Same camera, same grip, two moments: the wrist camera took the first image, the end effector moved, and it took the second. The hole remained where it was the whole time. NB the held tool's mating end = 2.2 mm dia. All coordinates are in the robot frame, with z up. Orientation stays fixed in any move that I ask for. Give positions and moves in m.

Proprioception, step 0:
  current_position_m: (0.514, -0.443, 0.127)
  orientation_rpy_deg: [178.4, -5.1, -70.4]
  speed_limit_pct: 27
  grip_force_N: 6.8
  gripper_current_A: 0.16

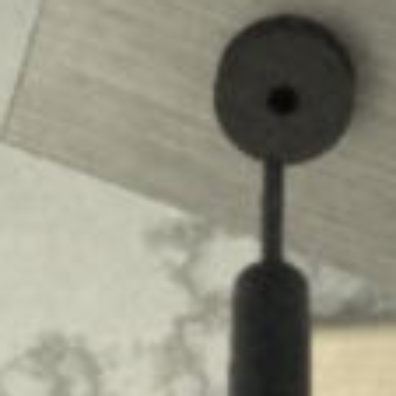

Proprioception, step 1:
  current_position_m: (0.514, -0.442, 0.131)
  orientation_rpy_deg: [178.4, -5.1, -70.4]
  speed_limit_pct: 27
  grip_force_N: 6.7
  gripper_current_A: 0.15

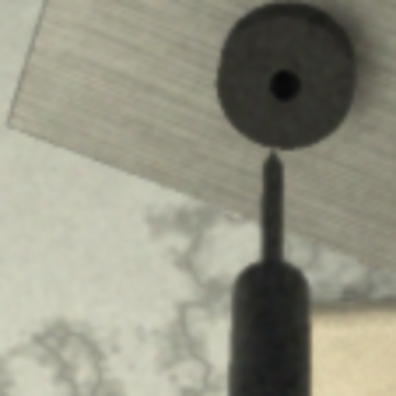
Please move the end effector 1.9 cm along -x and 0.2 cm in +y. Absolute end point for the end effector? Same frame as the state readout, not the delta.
(0.495, -0.440, 0.131)
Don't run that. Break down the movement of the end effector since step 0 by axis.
(0.000, 0.001, 0.004)
